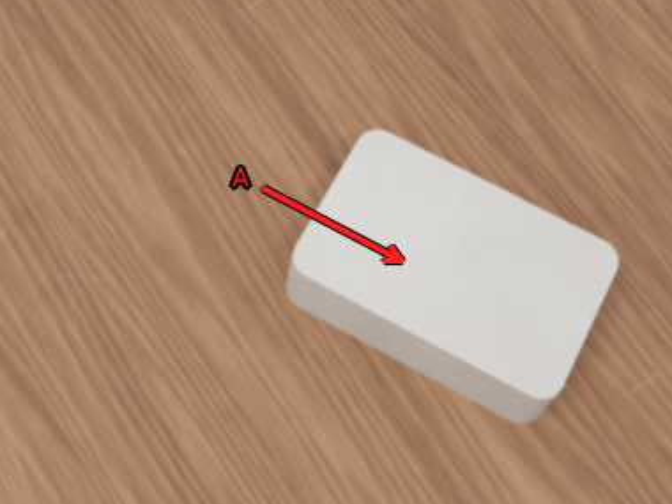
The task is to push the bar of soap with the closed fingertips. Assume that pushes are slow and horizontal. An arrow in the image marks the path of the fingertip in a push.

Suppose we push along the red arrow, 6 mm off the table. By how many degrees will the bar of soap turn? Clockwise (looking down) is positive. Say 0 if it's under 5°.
0

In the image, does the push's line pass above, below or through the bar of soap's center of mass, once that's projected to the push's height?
Through it

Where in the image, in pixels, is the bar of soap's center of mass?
(448, 273)

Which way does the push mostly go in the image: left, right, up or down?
right

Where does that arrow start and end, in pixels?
From (263, 188) to (400, 260)
